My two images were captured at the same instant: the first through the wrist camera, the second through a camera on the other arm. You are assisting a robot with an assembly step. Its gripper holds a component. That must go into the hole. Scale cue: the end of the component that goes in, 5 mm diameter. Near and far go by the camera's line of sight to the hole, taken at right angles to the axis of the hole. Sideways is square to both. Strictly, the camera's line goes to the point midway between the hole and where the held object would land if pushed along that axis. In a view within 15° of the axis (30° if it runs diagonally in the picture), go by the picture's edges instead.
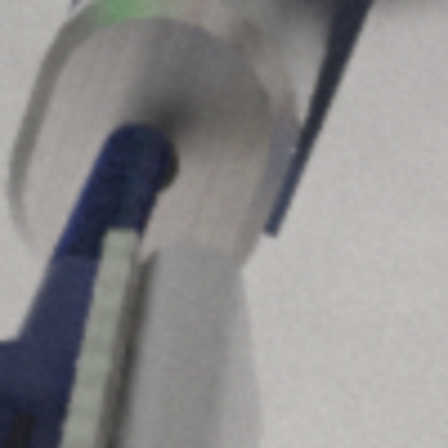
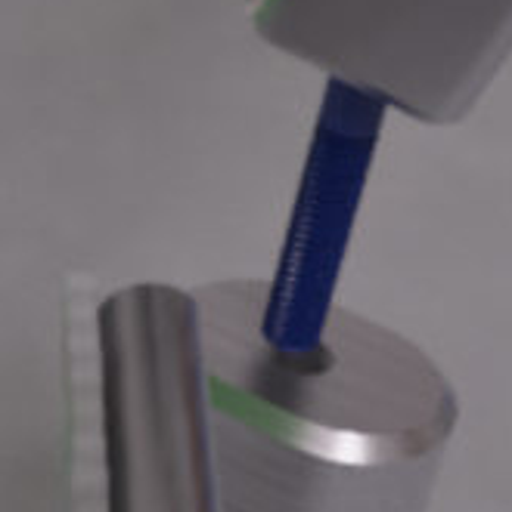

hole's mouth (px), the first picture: (142, 162)
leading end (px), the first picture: (137, 152)
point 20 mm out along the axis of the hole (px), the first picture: (80, 288)
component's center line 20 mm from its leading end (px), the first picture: (81, 287)
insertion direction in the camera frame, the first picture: [0.02, -0.45, 0.89]
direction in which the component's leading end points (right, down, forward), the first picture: [0.00, -0.47, 0.88]
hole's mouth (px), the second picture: (302, 354)
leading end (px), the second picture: (289, 336)
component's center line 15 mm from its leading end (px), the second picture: (332, 182)
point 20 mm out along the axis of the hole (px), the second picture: (354, 149)
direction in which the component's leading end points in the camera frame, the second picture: [-0.13, 0.80, 0.58]
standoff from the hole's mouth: 2 mm
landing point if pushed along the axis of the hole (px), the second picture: (285, 350)
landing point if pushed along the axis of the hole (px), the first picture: (141, 144)
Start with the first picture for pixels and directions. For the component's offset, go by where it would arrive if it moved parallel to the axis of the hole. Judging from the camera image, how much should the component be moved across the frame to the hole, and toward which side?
1 mm toward the right
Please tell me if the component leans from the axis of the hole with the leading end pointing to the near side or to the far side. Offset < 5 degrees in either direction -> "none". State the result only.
none
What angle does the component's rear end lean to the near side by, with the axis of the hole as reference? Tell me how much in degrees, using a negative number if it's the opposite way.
-1
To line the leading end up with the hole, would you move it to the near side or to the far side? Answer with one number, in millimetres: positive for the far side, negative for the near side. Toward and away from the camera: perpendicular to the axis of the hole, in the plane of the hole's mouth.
+1
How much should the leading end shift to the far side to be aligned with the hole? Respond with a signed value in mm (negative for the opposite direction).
+1
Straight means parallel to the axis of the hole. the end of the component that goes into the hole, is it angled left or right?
left
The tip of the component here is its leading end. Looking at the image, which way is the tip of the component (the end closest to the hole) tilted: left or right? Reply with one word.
left
